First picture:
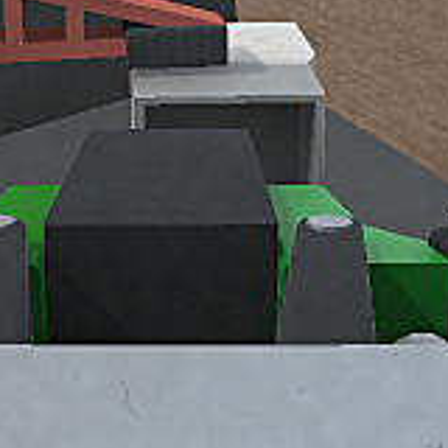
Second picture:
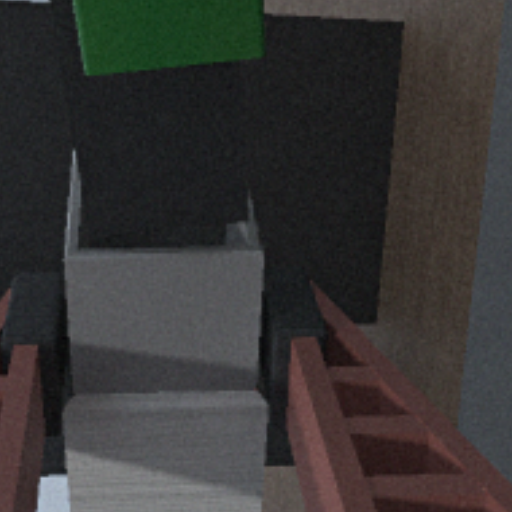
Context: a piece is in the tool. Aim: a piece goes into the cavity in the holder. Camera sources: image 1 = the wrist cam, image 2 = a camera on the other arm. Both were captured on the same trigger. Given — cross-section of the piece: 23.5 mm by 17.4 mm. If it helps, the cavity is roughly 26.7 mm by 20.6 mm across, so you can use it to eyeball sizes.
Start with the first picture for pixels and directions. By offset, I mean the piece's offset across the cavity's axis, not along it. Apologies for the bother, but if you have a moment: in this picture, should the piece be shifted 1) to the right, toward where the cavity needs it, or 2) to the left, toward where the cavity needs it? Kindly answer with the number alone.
1
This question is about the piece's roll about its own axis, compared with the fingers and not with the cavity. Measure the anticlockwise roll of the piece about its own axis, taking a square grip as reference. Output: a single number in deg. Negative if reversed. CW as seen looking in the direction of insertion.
0
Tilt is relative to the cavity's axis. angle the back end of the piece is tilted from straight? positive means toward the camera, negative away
+6°
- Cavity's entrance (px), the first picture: (230, 165)
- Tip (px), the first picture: (169, 185)
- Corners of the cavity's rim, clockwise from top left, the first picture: (143, 104), (315, 102), (312, 224), (147, 227)
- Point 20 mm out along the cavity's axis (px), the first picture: (237, 210)
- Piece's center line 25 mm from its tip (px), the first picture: (166, 232)
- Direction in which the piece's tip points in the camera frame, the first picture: [0.00, -0.26, 0.97]
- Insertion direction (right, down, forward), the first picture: [-0.01, -0.35, 0.94]
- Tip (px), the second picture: (165, 178)
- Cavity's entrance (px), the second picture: (159, 192)
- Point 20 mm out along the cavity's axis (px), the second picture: (158, 46)
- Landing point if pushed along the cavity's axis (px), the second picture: (166, 231)
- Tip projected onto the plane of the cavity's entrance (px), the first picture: (169, 169)
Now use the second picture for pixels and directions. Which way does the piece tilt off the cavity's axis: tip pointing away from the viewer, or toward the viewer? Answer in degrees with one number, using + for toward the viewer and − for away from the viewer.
-1
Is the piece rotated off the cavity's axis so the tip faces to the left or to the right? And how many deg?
6° right
